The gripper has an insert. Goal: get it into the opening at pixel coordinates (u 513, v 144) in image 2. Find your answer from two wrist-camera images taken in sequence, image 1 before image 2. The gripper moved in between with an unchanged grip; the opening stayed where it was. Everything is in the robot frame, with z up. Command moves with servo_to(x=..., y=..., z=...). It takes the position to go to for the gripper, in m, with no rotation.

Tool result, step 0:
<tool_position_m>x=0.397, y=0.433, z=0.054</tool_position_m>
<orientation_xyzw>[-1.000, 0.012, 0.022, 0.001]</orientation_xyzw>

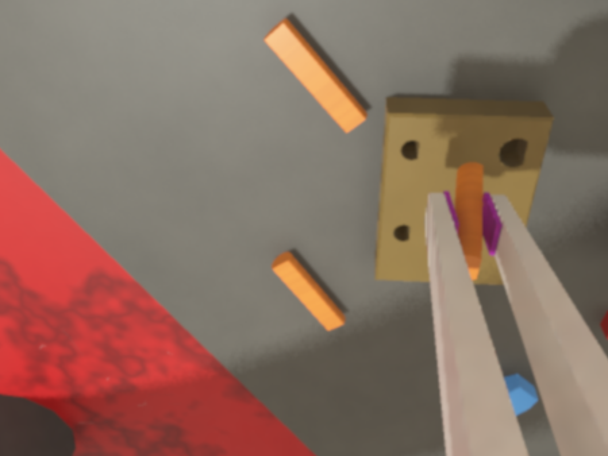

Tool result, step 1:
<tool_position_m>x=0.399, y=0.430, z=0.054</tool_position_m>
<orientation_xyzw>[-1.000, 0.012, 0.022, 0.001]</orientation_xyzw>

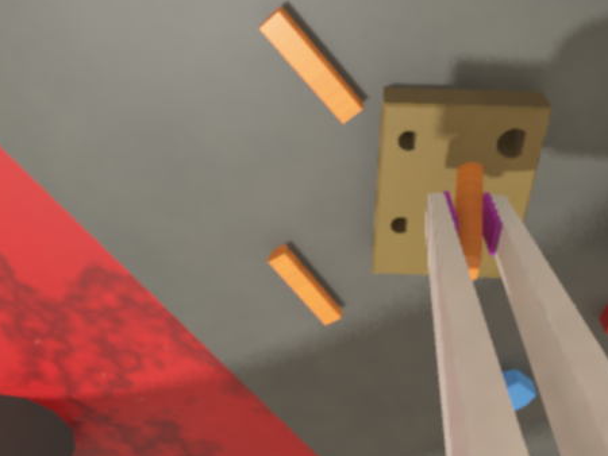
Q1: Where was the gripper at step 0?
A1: x=0.397, y=0.433, z=0.054
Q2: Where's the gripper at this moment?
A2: x=0.399, y=0.430, z=0.054
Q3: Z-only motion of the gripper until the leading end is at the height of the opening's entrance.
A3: servo_to(x=0.399, y=0.430, z=0.044)
